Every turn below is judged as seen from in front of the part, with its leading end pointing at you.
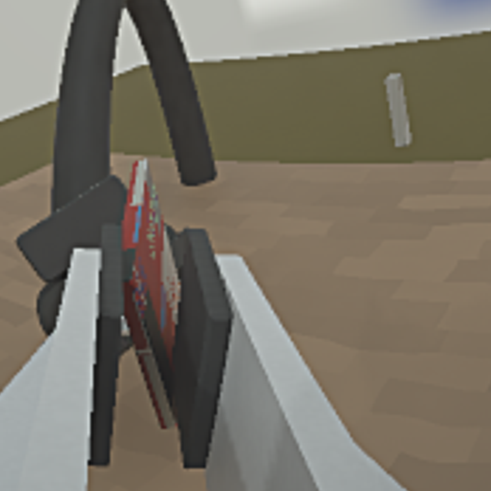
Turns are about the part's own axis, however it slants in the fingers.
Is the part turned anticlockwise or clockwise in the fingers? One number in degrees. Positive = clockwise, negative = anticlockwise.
18
